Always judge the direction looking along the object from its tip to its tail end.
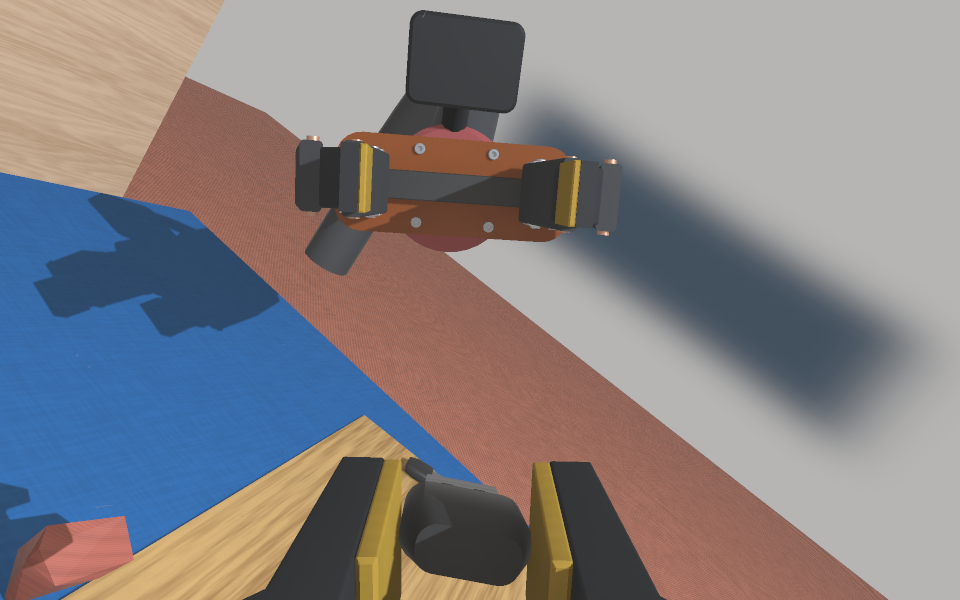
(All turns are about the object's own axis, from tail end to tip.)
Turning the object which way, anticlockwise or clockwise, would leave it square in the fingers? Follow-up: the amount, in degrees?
clockwise, 10 deg

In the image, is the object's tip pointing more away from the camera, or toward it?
away
